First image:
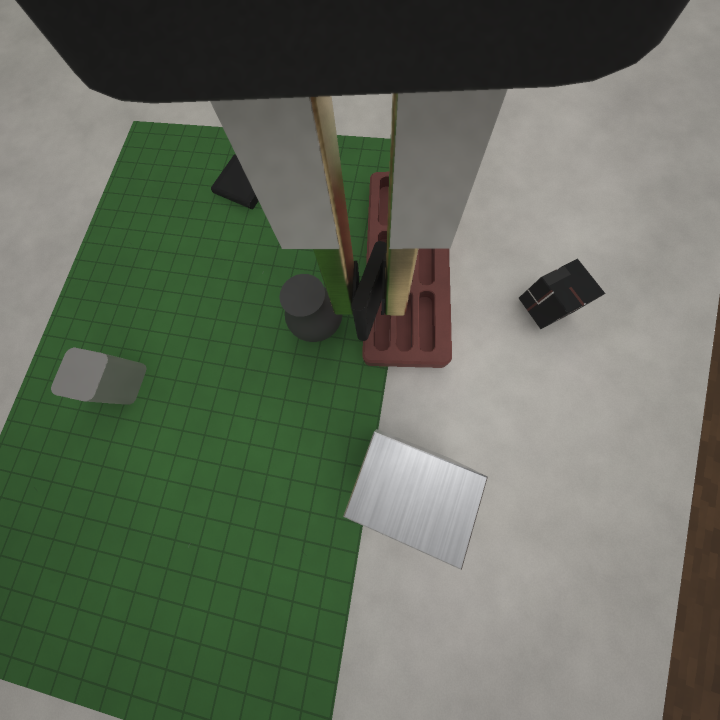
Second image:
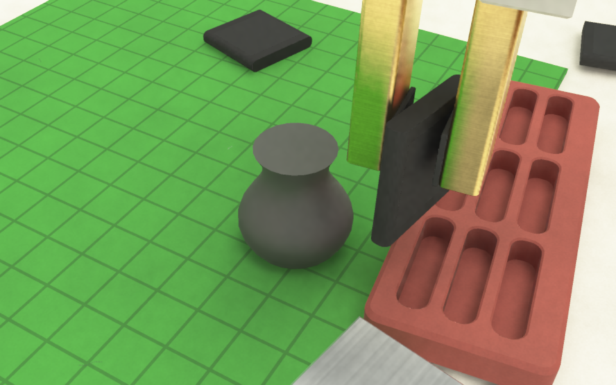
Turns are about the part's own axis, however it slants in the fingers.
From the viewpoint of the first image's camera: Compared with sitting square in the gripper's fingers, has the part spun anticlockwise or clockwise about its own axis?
clockwise

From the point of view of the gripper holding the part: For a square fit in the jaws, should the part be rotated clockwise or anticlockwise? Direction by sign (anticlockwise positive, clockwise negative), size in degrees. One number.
+16
